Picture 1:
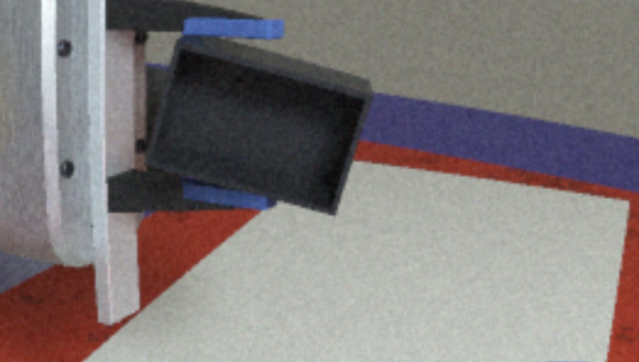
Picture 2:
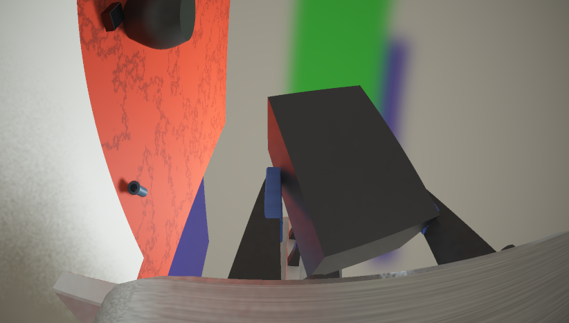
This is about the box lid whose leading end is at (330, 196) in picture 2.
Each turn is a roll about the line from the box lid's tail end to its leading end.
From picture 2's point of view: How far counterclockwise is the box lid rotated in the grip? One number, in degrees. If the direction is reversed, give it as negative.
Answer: 15
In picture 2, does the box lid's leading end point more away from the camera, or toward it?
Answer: Away
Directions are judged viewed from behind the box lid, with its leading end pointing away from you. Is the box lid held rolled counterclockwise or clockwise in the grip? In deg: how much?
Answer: 15 degrees counterclockwise
